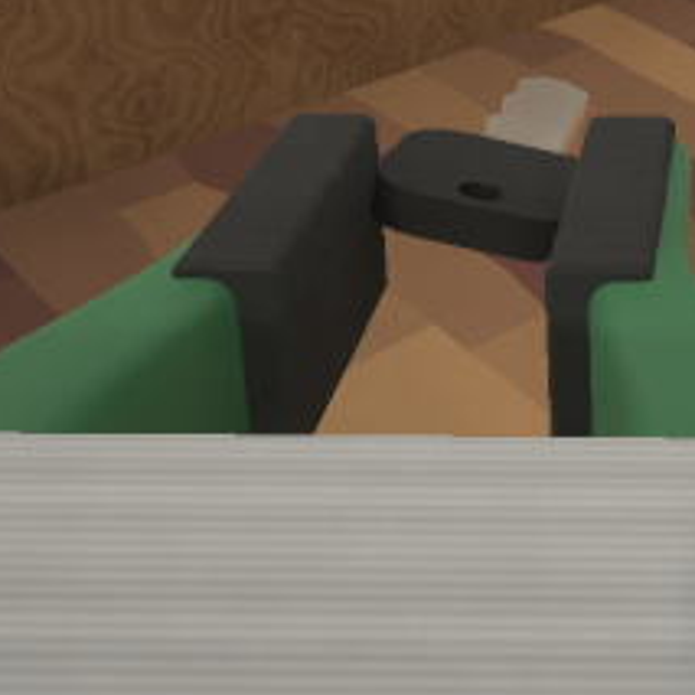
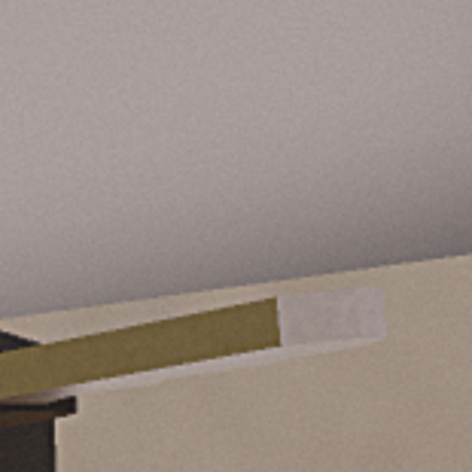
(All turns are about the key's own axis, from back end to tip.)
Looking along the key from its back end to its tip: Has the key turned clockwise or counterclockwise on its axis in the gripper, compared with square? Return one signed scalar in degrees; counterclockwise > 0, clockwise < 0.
-12
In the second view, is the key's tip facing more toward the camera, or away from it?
toward
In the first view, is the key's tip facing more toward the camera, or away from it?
away
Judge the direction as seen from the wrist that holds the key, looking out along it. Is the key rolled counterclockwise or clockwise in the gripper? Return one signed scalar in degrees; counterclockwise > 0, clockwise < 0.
-12
